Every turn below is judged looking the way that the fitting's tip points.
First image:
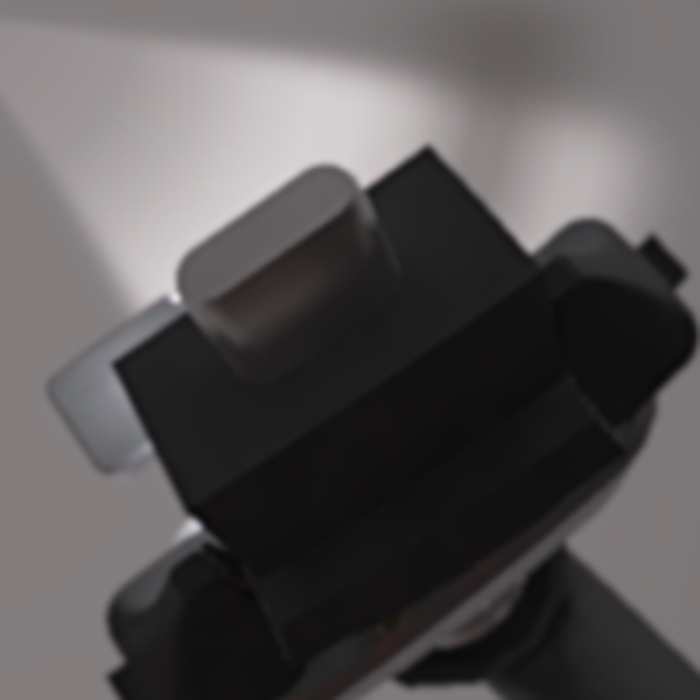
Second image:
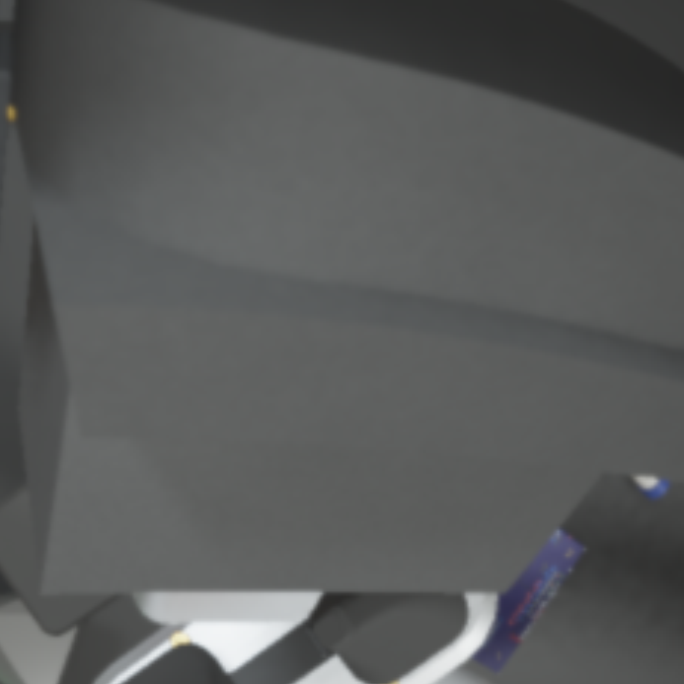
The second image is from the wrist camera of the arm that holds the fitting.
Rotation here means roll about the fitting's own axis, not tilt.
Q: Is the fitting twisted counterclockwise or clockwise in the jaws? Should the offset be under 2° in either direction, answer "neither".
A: counterclockwise

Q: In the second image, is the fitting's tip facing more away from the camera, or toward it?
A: away

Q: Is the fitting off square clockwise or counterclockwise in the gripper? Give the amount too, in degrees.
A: counterclockwise, 5.5°
